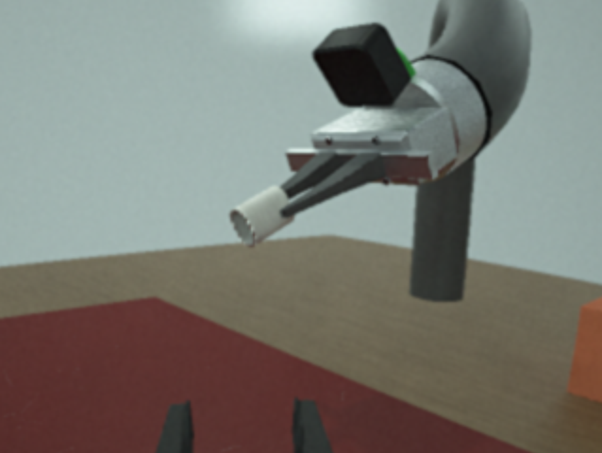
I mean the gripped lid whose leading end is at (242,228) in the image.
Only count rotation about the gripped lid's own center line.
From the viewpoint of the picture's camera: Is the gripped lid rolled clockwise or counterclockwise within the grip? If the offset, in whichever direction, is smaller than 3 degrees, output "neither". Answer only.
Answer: counterclockwise
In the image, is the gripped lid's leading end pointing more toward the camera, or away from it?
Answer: toward
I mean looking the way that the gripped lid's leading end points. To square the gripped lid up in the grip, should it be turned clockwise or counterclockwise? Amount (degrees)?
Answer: counterclockwise, 15 degrees
